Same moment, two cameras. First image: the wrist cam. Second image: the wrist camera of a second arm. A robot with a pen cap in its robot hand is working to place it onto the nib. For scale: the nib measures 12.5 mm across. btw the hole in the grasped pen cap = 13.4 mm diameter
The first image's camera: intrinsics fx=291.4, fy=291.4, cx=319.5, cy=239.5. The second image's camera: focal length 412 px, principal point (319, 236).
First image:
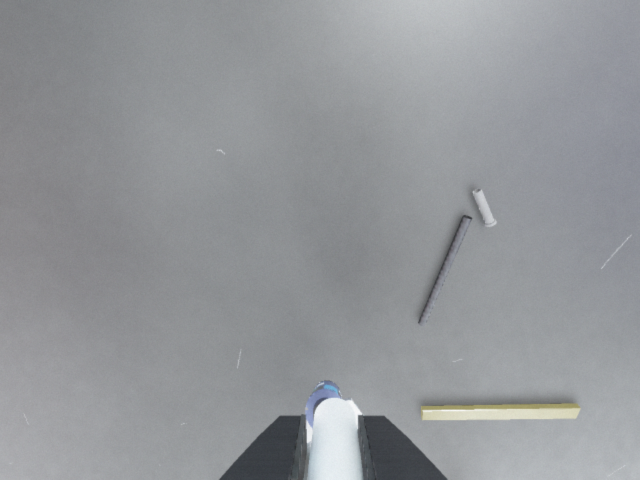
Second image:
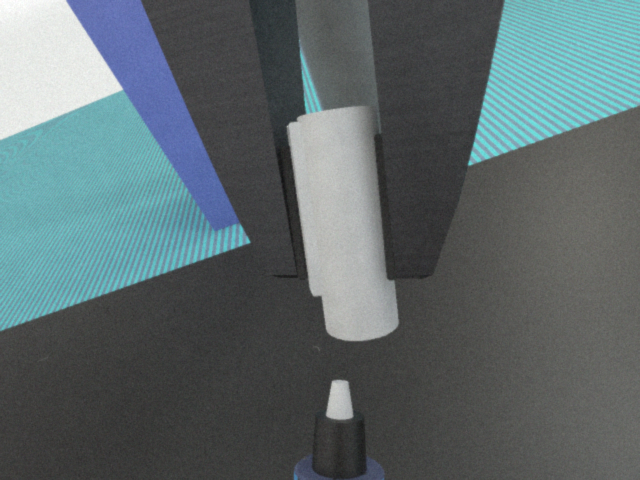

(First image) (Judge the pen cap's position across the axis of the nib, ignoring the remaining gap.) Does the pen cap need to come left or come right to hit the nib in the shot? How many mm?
Left, 4.7 mm
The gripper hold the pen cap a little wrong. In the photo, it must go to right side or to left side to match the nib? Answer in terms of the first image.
Left side
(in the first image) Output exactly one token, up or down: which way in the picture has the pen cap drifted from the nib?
up
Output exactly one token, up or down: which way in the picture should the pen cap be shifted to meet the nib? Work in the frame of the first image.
down
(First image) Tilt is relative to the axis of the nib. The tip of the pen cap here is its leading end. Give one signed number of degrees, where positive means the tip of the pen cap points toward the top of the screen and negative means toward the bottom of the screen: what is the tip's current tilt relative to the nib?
21
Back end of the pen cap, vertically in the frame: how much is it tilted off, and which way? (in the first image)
21°, down
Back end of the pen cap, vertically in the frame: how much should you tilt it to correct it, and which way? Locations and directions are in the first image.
21°, up
